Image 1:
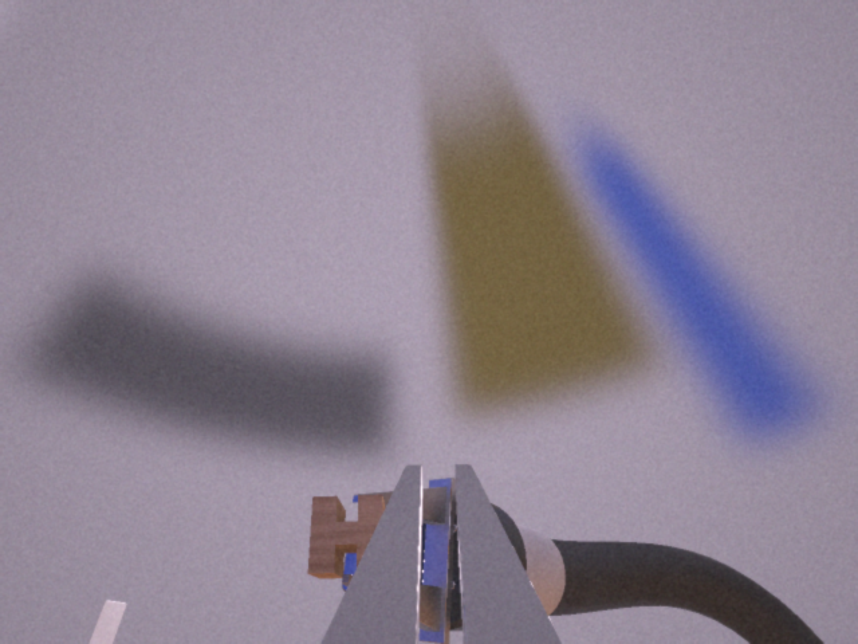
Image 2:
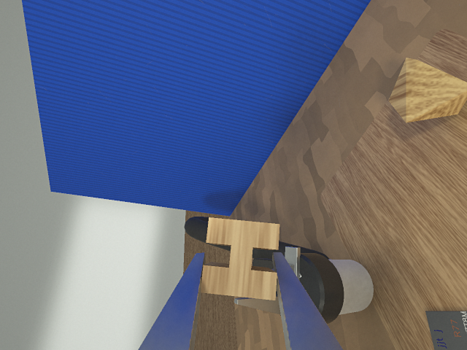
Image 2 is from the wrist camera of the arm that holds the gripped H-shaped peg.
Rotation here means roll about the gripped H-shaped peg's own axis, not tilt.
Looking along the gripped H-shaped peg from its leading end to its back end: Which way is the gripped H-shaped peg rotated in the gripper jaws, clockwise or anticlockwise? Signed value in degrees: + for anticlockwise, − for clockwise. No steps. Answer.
6
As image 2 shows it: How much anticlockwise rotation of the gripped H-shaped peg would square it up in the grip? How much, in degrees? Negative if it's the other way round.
6
